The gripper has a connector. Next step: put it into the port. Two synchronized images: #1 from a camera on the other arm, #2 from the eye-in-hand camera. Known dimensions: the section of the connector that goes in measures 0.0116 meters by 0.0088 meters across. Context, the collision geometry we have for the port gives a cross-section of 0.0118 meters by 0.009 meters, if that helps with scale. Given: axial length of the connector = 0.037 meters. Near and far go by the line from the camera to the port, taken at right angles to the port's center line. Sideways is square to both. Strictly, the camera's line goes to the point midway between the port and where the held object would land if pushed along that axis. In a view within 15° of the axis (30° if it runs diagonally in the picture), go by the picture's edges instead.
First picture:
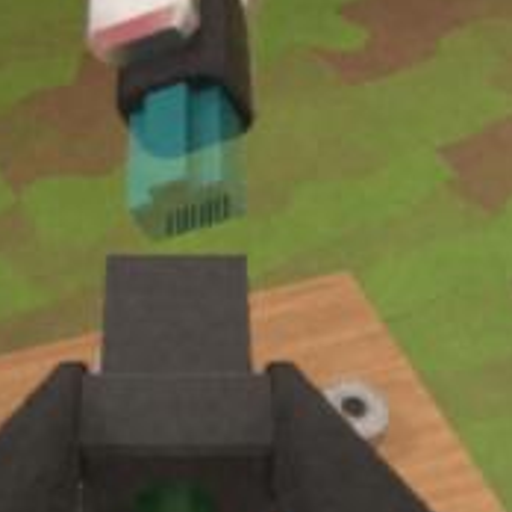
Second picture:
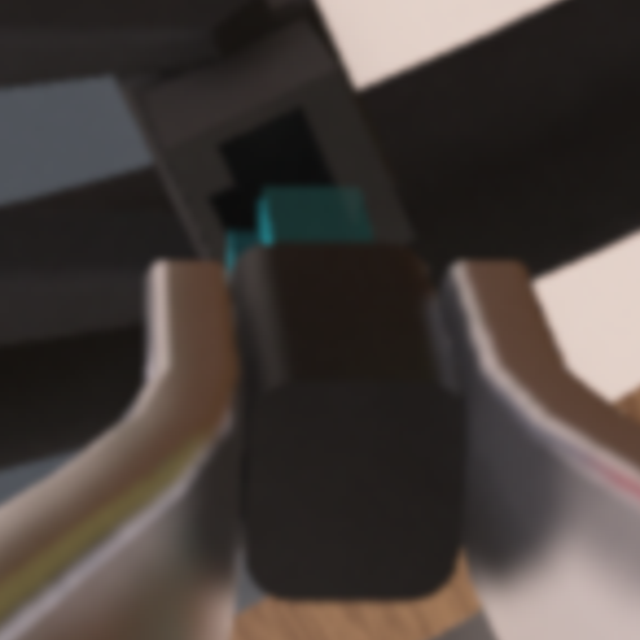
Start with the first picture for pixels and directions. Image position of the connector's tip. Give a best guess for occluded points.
[186, 213]

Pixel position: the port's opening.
[176, 301]

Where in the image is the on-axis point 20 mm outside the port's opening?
[176, 172]

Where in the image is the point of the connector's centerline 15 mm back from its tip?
[184, 117]

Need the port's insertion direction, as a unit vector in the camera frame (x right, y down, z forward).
[0.00, 0.59, -0.81]

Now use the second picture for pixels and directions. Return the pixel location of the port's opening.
[290, 194]

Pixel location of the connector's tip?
[307, 264]

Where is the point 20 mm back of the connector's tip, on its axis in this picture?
[331, 377]

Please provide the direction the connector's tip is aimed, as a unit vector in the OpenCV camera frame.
[0.00, -0.40, 0.92]

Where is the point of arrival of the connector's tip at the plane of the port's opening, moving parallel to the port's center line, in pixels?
[282, 213]

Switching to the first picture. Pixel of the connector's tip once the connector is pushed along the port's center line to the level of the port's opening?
[186, 294]

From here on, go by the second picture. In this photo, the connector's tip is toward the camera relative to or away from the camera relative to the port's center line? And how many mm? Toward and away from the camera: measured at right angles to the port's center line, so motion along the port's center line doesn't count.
1 mm away

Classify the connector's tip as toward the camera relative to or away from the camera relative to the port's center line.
away

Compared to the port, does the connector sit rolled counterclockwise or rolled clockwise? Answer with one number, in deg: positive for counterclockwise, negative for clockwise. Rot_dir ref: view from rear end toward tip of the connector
-25

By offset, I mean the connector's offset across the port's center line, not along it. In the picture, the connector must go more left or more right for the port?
More right
